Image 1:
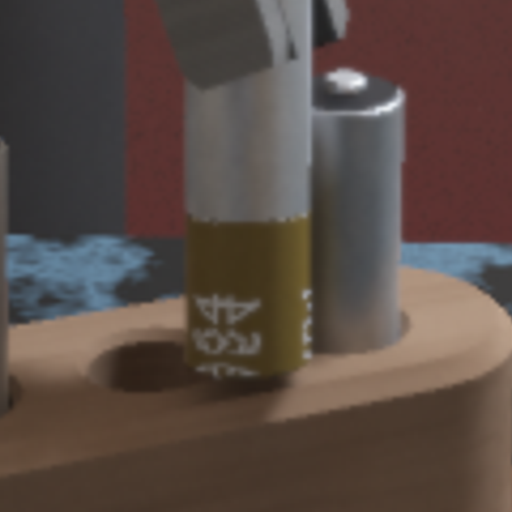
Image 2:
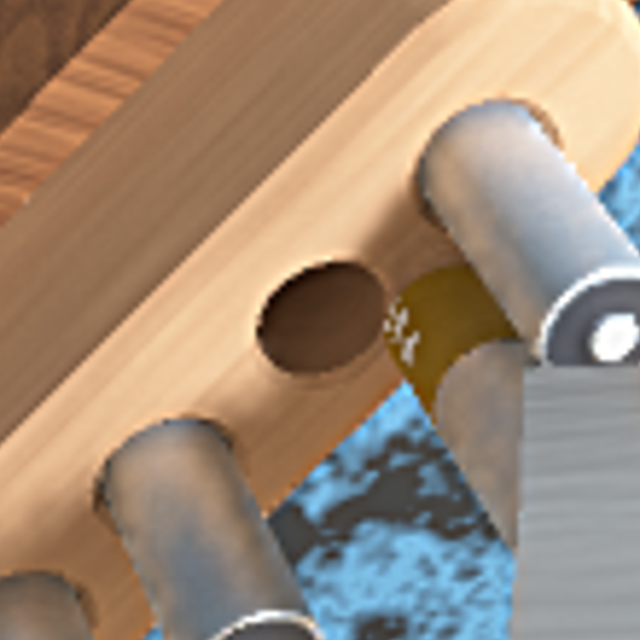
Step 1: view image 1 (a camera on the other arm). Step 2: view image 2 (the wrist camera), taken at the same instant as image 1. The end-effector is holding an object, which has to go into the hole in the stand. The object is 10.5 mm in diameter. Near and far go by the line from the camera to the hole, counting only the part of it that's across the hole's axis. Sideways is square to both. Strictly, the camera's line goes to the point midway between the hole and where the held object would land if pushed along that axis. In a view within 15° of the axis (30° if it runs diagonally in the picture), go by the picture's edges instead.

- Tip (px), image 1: (248, 364)
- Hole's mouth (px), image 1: (150, 358)
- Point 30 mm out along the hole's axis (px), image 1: (149, 29)
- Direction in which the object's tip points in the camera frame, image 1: [0.00, 1.00, 0.03]
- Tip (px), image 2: (446, 322)
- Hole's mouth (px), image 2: (327, 326)
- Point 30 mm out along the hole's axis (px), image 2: (473, 574)
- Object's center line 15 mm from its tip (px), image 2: (507, 411)
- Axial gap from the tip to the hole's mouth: 2 mm
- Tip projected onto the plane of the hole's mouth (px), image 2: (439, 311)
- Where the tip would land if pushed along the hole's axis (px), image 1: (248, 380)
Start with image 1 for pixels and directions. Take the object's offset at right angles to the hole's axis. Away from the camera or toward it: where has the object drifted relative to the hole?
Toward it
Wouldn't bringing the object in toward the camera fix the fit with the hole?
No
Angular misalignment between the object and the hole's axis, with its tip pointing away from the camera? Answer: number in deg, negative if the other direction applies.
-11
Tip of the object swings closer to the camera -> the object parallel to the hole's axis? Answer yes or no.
No
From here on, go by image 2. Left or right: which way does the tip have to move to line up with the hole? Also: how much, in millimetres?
Left, 8 mm
